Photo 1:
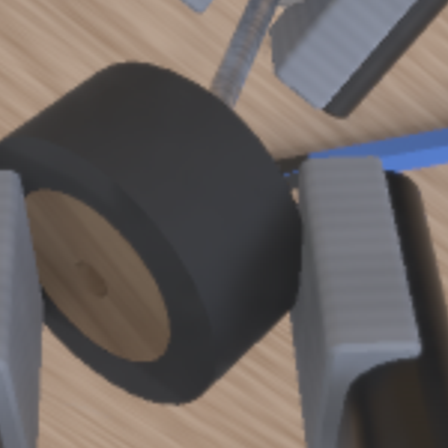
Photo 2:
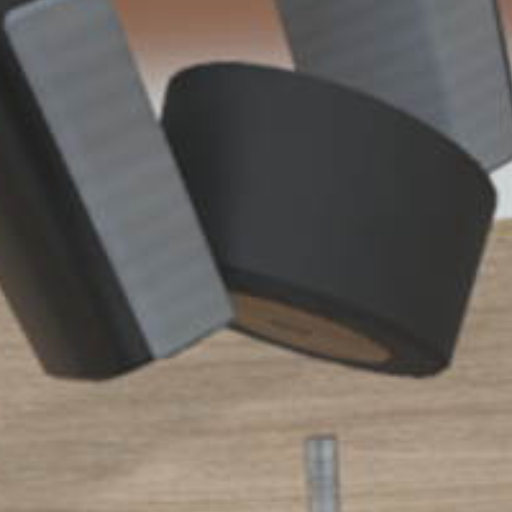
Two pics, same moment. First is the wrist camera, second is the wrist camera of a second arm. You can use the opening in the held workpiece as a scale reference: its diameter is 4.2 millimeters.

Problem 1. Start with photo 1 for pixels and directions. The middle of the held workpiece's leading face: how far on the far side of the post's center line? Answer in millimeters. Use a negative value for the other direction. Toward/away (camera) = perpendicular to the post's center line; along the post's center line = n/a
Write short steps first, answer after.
Photo 1: leading end at (190, 197), post at (214, 111)
Photo 2: leading end at (291, 328), post at (320, 437)
Let g be the gap along the axis, d the offset away from photo 1's camera, and s the offset to the right in photo 1
s ≈ 1.3 mm
In photo 1 it looks 8.9 mm out along the axis: 0.64 g + 0.77 d - 0.01 s = 8.9
In photo 2 it looks 10.0 mm out along the axis: 0.98 g + 0.18 d - 0.05 s = 10.0
Solving: g = 9.6 mm, d = 3.6 mm
=> 3.6

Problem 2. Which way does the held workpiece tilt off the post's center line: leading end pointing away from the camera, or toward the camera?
Toward

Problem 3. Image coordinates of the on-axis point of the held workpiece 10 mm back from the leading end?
(125, 251)

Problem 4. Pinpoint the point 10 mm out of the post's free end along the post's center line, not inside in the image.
(188, 171)

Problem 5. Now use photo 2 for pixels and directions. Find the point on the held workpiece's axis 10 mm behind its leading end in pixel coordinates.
(319, 215)

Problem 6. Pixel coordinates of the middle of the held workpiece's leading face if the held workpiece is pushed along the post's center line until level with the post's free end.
(298, 432)

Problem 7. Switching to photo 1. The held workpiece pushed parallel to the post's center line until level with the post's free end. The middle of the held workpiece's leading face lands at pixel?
(215, 140)
